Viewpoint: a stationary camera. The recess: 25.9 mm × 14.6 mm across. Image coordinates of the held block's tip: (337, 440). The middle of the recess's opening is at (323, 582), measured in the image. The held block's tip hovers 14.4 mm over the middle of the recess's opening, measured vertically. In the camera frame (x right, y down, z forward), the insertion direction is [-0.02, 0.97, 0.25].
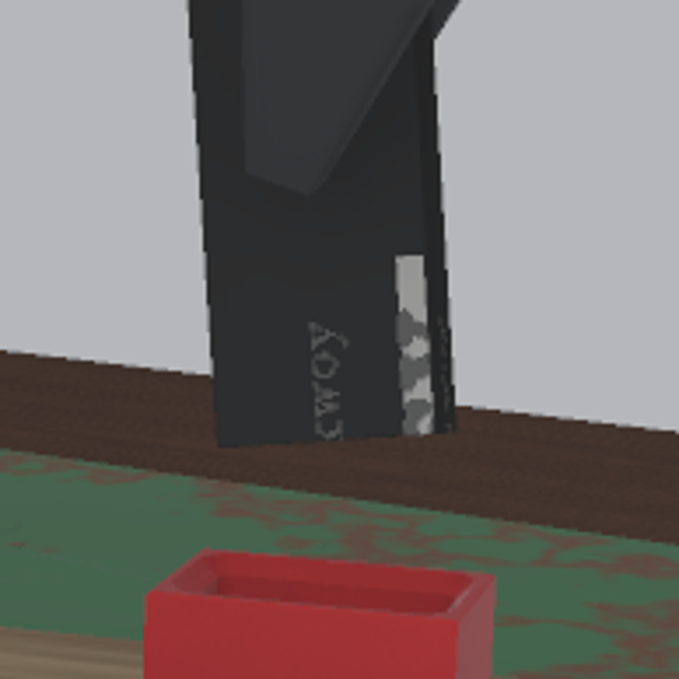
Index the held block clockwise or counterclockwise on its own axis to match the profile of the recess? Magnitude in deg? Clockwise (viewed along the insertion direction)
clockwise, 0.6°

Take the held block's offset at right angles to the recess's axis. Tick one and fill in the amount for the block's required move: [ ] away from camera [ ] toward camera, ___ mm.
Toward camera, 3 mm

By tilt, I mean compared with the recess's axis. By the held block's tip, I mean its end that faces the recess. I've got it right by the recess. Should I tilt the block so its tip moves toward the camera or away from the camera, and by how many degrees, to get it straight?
Tip away from the camera, 11.0°

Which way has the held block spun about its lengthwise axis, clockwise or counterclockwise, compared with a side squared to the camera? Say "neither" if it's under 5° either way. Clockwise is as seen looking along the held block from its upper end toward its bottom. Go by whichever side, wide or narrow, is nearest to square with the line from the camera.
clockwise

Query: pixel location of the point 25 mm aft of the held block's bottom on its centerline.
(322, 197)

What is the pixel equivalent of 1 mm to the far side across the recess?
2.3

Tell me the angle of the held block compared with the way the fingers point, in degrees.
30.4°

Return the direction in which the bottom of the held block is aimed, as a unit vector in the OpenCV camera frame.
[0.07, 1.00, 0.06]

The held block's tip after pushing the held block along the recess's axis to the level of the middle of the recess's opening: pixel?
(332, 575)
